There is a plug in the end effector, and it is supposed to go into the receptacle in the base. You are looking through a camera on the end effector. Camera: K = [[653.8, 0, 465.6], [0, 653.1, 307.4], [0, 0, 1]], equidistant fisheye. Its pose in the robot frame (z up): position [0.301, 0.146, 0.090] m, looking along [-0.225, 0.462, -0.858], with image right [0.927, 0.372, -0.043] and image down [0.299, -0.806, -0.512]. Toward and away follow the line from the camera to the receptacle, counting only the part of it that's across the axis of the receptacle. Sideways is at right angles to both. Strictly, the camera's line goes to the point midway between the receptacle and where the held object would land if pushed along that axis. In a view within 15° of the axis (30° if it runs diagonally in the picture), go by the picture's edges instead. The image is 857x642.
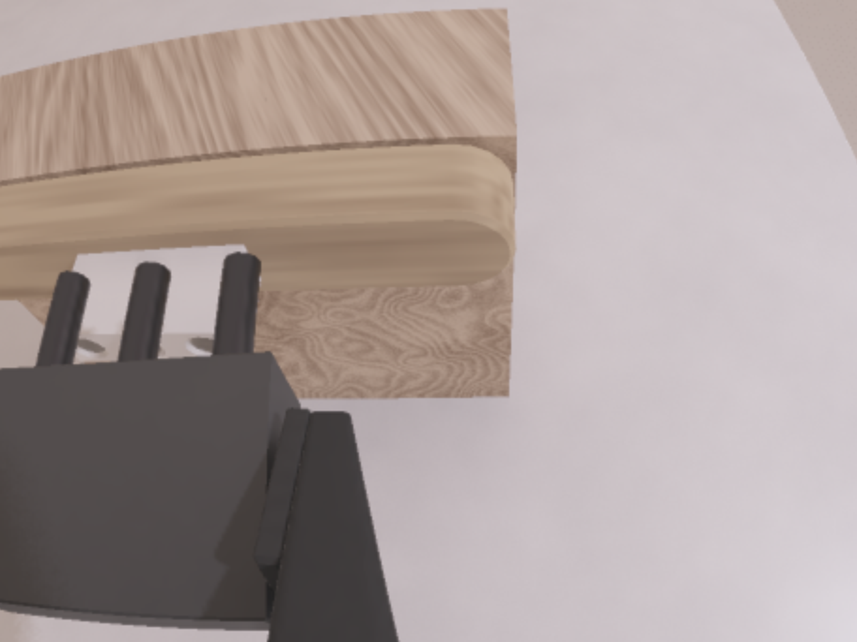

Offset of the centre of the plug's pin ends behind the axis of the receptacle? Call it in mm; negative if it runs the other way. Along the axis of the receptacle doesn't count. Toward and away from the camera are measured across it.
-31.1
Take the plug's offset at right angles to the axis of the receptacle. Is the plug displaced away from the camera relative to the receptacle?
No
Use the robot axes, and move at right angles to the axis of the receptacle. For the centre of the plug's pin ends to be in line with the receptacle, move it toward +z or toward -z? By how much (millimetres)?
-z, 26.7 mm
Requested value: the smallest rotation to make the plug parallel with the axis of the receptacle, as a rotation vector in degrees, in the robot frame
[0, 0, -5]
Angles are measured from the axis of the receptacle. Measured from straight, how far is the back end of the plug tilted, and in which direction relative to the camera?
3°, toward the camera
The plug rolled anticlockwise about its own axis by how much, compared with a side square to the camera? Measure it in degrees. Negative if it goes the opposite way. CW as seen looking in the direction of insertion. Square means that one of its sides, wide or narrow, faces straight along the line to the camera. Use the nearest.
30
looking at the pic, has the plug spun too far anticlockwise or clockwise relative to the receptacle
clockwise
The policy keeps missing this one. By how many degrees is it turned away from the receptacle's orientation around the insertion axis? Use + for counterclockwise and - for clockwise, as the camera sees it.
-2°
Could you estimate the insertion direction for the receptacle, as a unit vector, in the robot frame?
[-0.37, 0.93, 0.00]
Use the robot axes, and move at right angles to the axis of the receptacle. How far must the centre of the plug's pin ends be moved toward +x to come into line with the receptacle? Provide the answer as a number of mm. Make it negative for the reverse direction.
-14.9
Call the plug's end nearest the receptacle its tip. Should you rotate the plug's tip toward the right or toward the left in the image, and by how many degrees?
Toward the right, 4°
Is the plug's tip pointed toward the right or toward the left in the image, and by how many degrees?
Toward the left, 4°
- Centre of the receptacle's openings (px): (144, 348)
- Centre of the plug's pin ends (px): (153, 272)
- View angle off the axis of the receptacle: 66 degrees
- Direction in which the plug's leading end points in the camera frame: [-0.09, -0.85, 0.52]
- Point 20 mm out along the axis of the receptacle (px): (120, 462)
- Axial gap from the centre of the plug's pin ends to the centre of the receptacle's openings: 3.3 mm
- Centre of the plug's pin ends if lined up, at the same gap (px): (140, 366)
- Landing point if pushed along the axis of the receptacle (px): (159, 251)
